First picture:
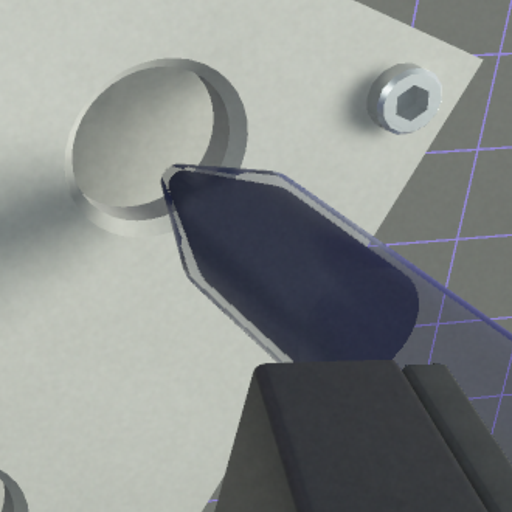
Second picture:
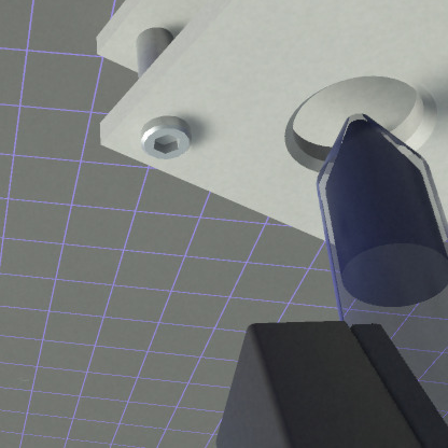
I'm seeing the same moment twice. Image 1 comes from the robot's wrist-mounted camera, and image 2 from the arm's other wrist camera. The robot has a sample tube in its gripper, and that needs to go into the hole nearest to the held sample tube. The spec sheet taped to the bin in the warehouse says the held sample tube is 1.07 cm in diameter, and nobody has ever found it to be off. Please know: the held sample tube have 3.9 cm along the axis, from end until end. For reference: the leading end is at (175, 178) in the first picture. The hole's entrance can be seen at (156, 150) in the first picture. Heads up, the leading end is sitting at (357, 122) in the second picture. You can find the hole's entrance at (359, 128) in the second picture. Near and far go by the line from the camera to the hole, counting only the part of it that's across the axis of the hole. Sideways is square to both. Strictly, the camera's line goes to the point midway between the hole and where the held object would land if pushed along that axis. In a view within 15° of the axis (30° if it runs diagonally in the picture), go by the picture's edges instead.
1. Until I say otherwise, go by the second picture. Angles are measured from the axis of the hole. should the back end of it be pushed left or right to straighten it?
right
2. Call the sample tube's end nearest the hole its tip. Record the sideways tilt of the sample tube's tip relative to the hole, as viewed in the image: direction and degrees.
Right, 3°
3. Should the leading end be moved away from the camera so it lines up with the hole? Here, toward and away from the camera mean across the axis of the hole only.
Yes
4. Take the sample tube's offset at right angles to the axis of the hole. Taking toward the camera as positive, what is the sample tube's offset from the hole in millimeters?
2.4 mm
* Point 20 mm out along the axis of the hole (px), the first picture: (288, 263)
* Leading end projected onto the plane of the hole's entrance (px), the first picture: (167, 171)
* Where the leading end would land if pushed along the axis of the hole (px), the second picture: (354, 114)
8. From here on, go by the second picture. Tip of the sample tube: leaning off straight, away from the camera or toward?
Away
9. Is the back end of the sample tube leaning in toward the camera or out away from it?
toward
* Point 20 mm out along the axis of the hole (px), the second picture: (408, 268)
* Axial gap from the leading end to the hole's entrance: 0.0013 m
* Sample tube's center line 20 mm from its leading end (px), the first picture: (334, 307)
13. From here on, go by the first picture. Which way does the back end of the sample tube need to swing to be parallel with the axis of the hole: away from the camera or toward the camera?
Toward
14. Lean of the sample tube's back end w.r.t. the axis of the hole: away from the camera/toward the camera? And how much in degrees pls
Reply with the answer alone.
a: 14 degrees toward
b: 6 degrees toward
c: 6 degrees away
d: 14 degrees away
c
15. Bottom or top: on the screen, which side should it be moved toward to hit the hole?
top
